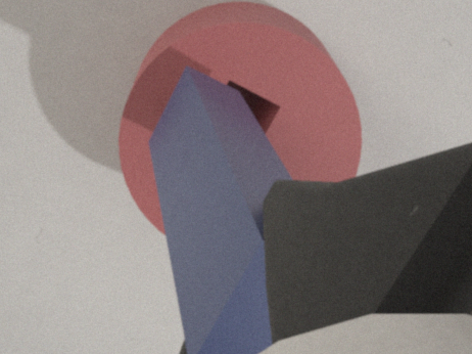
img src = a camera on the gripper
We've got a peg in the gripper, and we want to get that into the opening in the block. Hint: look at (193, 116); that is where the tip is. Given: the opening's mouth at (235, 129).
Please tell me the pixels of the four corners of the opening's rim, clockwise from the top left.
(229, 79), (280, 106), (240, 177), (190, 152)

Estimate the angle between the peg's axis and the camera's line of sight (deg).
16.0°

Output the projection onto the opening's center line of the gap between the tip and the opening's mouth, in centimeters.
1.0 cm

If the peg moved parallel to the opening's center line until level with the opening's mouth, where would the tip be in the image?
(194, 106)

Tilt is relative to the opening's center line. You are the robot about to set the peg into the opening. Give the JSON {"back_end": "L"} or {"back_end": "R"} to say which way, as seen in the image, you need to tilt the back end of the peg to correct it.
{"back_end": "L"}

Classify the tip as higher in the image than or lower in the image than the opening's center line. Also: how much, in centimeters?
higher, 0.6 cm

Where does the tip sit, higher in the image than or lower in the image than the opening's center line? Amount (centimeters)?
higher, 0.6 cm

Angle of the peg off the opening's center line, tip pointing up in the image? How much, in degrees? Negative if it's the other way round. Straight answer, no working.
0.8

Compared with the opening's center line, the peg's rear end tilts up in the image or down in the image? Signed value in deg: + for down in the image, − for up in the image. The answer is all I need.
0.8
